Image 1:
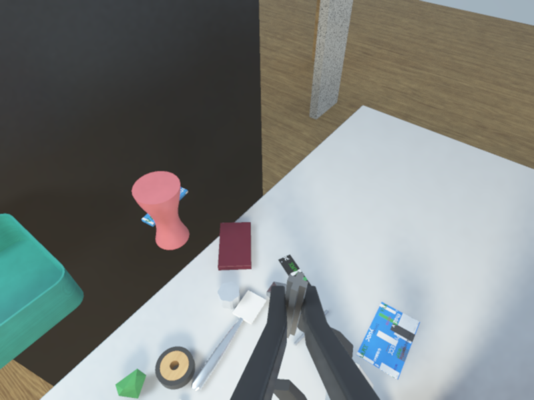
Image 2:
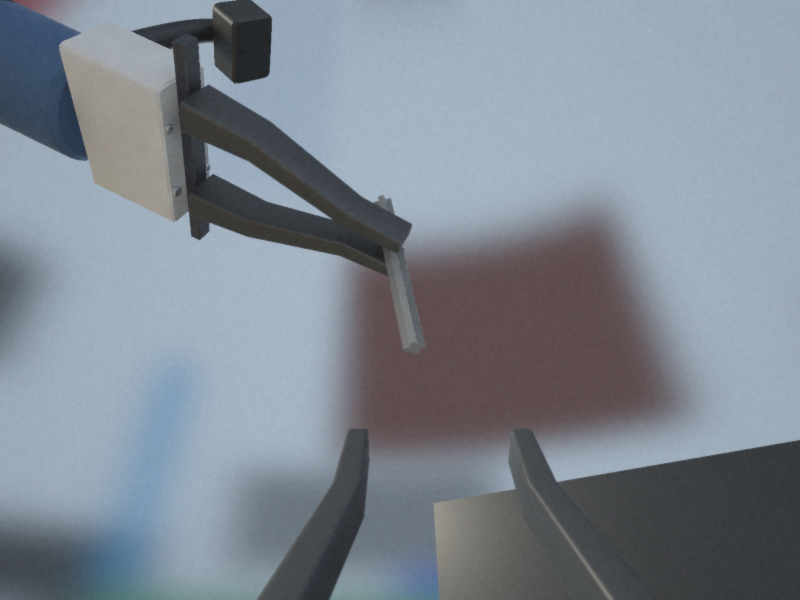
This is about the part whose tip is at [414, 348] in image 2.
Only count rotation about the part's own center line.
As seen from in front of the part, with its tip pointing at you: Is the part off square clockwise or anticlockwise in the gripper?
Anticlockwise
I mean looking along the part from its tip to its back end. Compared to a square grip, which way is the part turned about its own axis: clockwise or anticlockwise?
Anticlockwise
